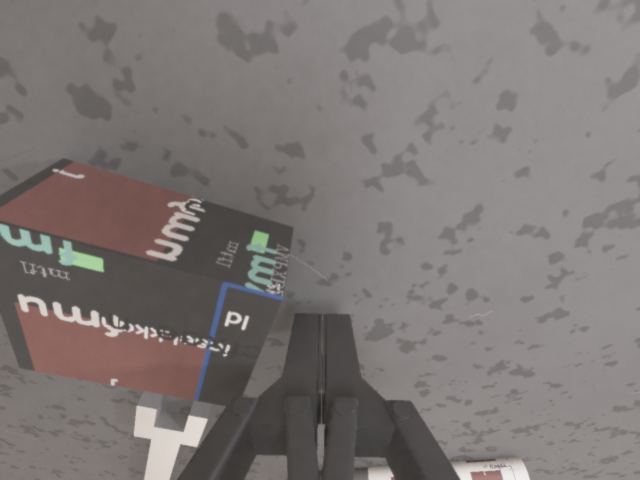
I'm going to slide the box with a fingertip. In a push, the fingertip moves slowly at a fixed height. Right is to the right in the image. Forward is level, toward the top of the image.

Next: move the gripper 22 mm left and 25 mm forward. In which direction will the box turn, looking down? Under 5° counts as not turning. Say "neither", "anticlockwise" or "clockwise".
anticlockwise

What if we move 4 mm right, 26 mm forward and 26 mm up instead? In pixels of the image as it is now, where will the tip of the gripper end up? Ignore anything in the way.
[338, 349]

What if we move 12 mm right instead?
[353, 331]

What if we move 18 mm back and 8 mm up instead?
[321, 376]

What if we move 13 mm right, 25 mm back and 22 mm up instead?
[357, 426]
